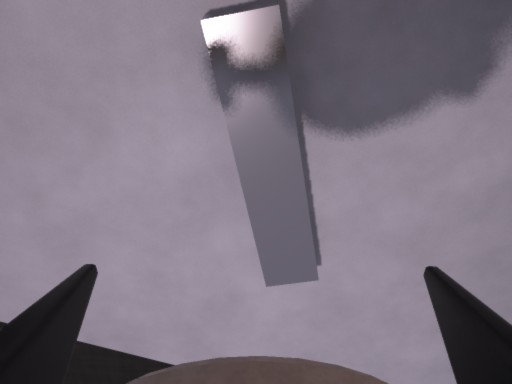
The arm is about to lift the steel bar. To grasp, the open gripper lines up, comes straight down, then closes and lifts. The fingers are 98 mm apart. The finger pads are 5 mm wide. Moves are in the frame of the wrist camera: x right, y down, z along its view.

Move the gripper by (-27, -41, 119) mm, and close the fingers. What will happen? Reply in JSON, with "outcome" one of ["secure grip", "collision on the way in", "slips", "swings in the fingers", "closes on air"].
{"outcome": "collision on the way in"}
